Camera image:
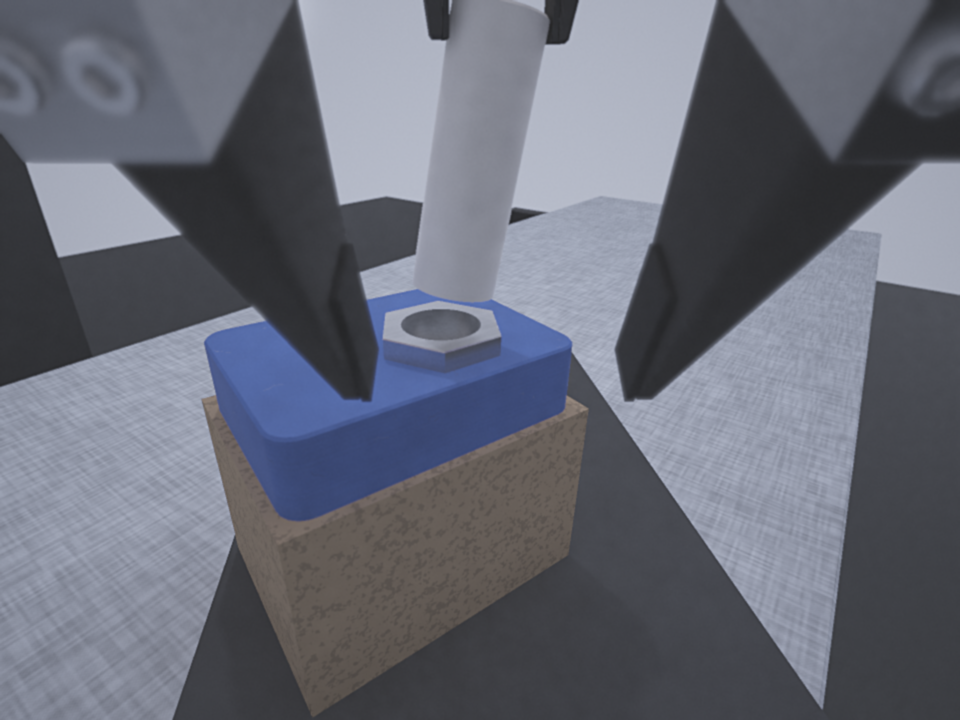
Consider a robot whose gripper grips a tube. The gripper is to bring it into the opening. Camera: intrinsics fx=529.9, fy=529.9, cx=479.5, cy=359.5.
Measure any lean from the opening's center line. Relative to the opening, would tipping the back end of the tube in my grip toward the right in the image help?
No
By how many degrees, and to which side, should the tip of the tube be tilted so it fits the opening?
9° to the right
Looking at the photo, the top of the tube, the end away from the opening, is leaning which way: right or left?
right
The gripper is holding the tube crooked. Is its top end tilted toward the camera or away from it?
away
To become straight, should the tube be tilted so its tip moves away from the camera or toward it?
It should be tilted so its tip moves away from the camera.
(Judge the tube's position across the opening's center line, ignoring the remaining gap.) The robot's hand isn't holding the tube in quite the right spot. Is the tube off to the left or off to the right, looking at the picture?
It's off to the right.
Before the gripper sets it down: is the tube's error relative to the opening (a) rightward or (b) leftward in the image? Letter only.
a
